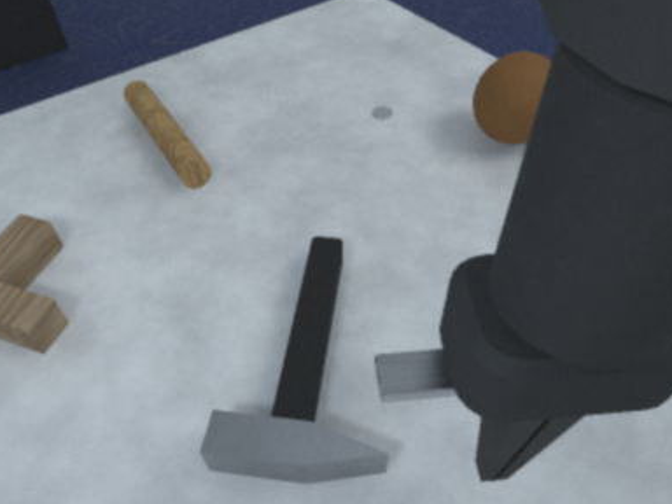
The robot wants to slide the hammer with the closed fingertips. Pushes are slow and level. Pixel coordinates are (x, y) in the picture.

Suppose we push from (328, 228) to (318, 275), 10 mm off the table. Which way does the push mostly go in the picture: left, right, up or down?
down

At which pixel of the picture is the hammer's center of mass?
(283, 436)

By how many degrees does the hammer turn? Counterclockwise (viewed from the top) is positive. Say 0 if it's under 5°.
0
